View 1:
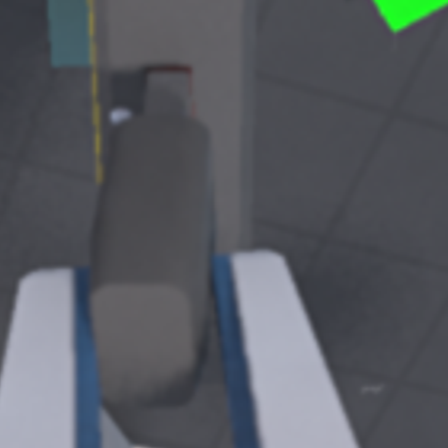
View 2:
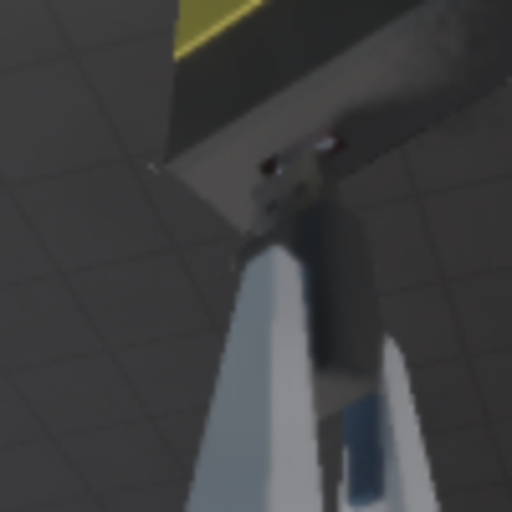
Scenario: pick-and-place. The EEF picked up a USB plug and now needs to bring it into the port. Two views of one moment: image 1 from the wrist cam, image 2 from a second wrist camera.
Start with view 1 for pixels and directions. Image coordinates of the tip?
(172, 117)
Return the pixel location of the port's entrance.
(169, 114)
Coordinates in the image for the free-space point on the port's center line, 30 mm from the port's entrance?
(190, 292)
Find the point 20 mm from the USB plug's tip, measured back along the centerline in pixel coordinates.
(158, 233)
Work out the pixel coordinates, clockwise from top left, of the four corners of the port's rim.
(145, 67), (192, 65), (193, 159), (147, 161)
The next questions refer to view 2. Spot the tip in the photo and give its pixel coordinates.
(292, 174)
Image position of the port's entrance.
(301, 156)
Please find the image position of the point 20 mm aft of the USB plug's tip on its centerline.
(305, 288)
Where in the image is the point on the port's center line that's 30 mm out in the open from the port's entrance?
(302, 315)
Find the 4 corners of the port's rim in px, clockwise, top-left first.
(255, 166), (326, 123), (349, 146), (278, 188)
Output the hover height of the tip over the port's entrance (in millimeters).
3
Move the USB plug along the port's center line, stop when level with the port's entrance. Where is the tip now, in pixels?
(292, 161)
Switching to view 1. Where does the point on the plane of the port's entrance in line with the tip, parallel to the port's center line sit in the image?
(170, 102)
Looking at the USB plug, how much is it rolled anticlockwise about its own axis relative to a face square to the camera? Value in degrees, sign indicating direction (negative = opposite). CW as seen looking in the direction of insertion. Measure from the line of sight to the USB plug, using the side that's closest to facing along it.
9
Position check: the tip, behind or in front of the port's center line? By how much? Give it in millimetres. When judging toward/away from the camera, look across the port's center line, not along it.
2 mm in front
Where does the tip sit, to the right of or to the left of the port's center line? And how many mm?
0 mm
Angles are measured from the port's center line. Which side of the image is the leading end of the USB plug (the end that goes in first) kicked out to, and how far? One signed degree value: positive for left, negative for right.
-8°
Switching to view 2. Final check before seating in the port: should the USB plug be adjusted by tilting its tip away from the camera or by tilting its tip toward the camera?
It should be adjusted by tilting its tip 6° away from the camera.
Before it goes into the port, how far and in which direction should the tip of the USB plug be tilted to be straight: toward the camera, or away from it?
6° away from the camera
